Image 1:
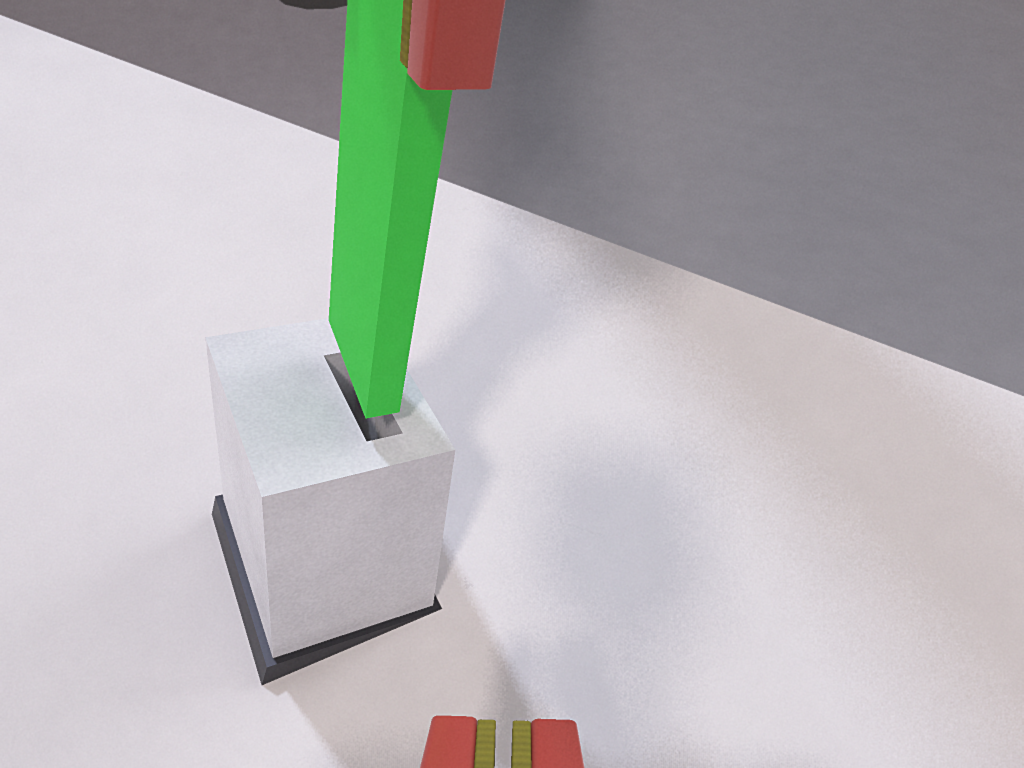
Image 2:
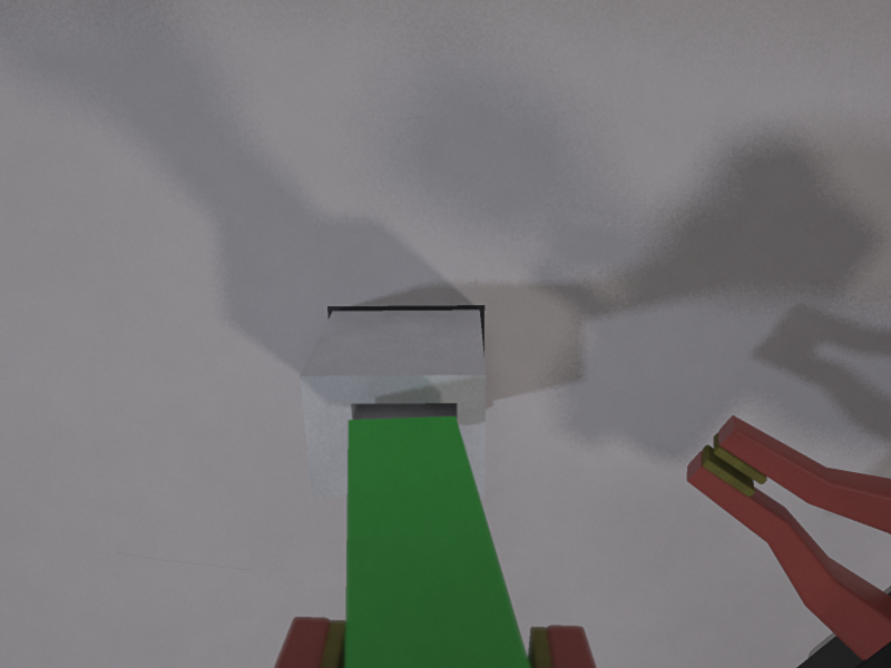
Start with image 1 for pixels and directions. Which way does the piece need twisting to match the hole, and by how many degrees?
Counterclockwise, 2°
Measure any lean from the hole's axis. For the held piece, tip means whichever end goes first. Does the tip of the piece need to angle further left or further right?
Further right
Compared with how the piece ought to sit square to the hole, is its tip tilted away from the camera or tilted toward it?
Away from the camera
